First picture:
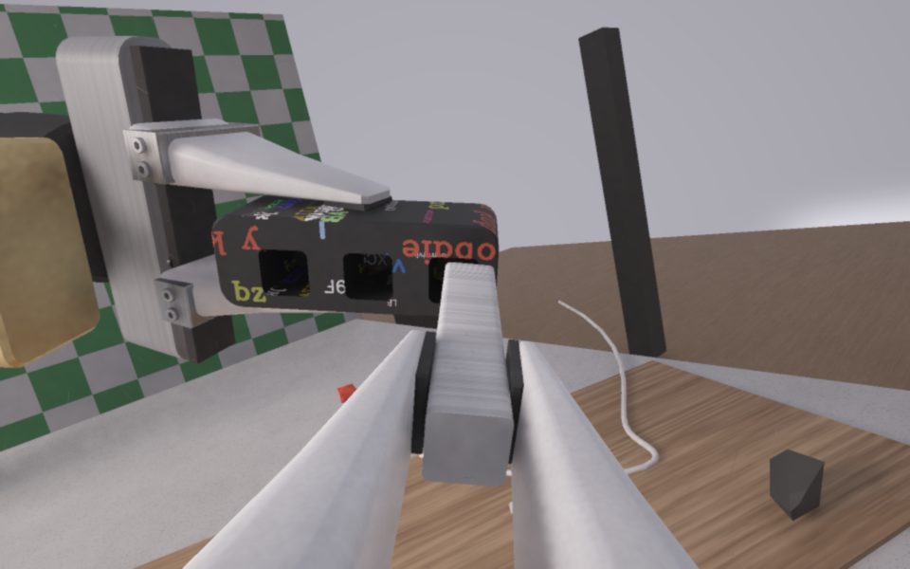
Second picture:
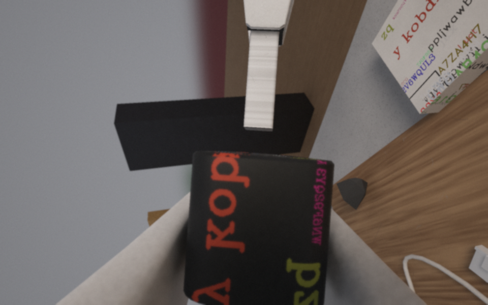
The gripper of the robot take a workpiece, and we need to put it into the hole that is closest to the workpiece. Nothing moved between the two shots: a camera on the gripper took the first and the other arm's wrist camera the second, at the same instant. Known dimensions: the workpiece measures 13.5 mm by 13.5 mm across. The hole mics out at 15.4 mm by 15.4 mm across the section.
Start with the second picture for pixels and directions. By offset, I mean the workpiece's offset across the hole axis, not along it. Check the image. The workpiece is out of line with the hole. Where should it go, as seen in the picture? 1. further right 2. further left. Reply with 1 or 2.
1
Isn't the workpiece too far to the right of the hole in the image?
No
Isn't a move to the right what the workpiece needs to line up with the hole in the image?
Yes
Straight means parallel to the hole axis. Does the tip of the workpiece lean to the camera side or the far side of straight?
It leans to the camera side, by 2°.
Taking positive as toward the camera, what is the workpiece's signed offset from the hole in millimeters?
-5 mm
